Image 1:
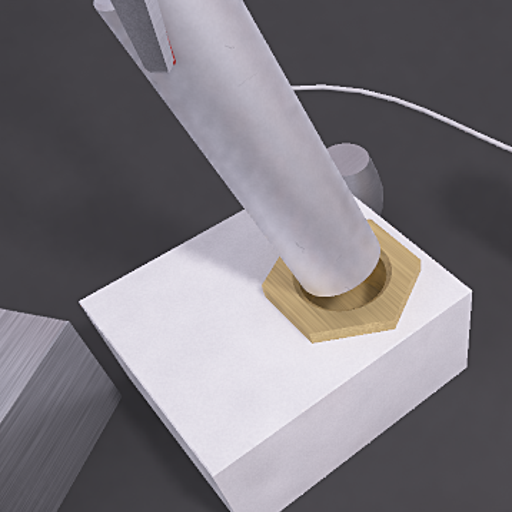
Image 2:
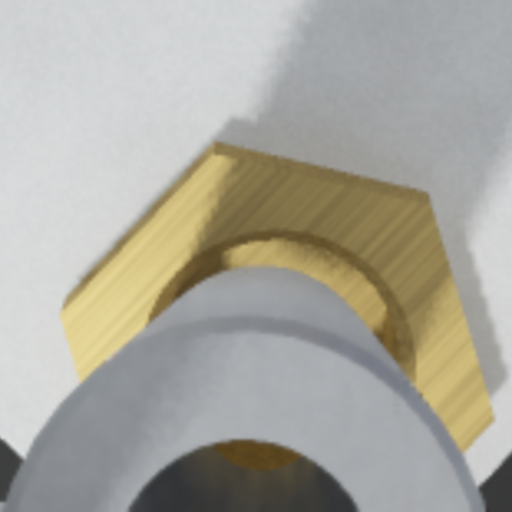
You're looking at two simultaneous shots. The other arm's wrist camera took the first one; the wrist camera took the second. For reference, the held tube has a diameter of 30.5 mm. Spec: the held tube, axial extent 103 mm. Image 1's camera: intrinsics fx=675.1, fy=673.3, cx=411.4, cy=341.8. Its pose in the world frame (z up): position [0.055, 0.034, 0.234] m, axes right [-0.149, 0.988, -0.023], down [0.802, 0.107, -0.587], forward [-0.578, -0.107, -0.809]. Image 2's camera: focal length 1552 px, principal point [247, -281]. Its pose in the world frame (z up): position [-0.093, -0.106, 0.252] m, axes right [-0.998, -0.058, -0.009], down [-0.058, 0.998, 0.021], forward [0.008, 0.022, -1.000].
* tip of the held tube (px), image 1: [339, 261]
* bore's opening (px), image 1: [342, 272]
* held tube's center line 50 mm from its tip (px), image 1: [265, 148]
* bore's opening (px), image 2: [277, 367]
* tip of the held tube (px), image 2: [261, 396]
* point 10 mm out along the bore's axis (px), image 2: [278, 403]
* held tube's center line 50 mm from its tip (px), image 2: [256, 457]
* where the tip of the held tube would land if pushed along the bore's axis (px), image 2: [261, 369]
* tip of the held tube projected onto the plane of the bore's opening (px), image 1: [341, 276]
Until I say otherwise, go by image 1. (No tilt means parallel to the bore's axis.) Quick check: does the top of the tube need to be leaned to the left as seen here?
No.
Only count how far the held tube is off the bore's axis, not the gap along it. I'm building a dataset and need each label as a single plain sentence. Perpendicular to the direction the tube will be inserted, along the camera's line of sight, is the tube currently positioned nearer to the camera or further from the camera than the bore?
It is positioned nearer to the camera.
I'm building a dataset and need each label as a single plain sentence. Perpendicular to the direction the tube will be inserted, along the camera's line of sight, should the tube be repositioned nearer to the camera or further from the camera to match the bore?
It should be repositioned further from the camera.
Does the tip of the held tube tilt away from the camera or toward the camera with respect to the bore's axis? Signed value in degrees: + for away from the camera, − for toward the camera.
-5
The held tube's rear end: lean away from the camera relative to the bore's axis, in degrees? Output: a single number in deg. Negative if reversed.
5
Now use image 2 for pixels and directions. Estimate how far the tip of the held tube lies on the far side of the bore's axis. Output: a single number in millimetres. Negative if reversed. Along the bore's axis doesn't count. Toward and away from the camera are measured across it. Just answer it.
0
